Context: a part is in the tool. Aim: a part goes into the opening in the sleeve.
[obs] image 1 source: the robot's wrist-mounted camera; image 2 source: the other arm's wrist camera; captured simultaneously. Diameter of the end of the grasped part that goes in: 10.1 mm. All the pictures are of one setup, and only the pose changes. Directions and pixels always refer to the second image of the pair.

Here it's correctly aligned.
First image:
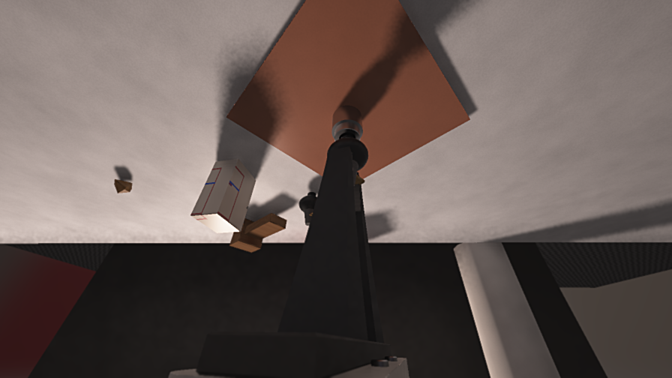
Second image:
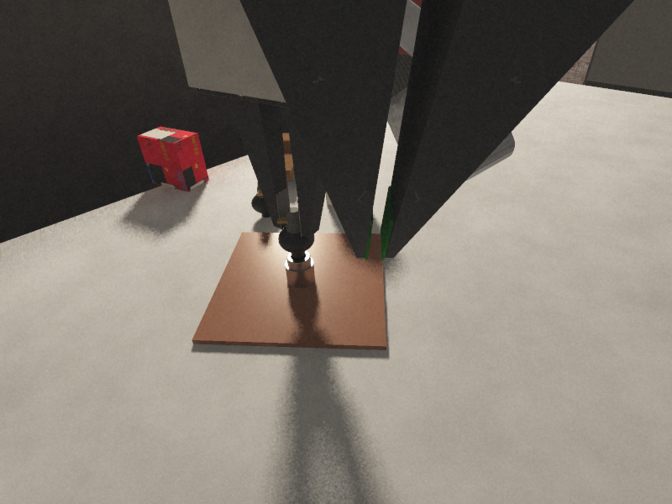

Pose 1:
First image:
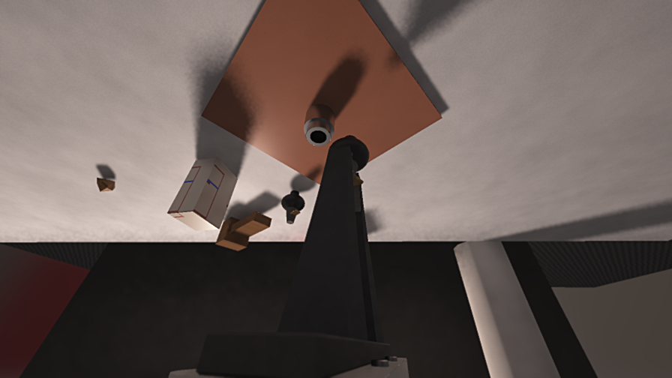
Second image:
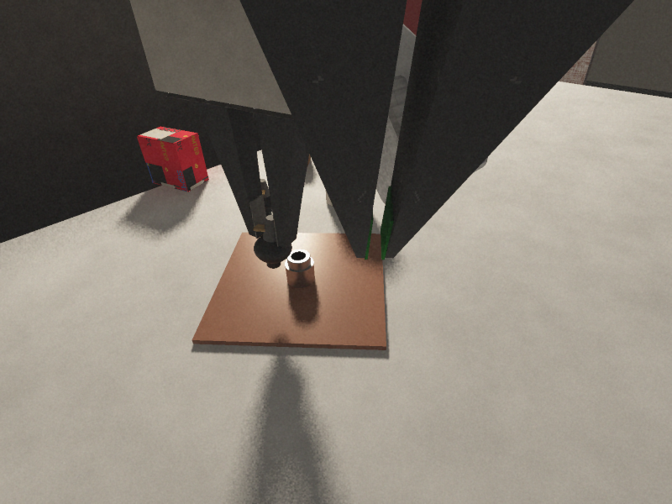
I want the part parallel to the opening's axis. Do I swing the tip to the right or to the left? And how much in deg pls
right, 5 deg
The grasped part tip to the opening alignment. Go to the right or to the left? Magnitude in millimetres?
right, 18.4 mm

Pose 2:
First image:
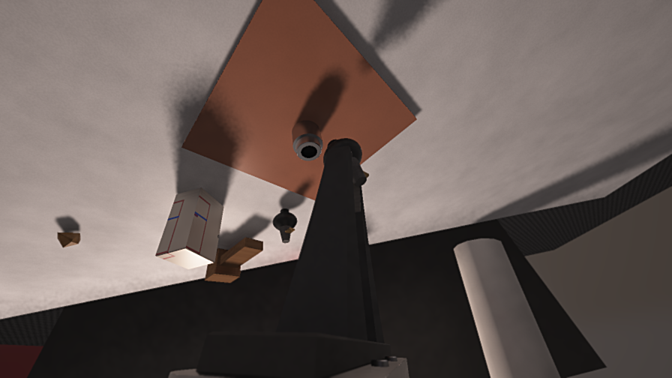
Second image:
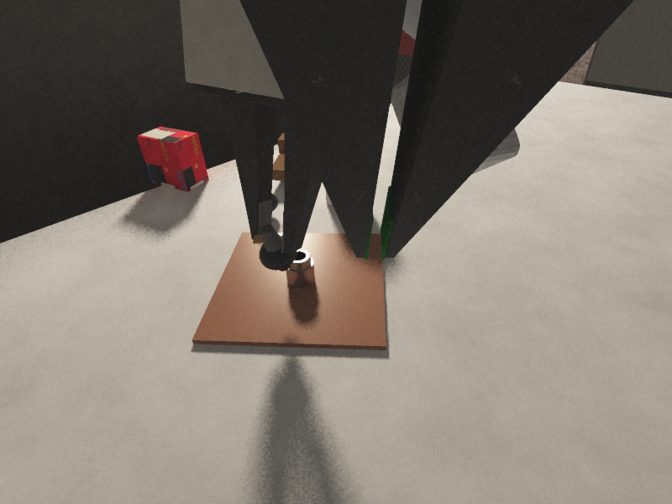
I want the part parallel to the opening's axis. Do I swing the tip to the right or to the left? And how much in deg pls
left, 10 deg
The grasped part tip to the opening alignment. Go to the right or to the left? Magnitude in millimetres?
right, 11.3 mm
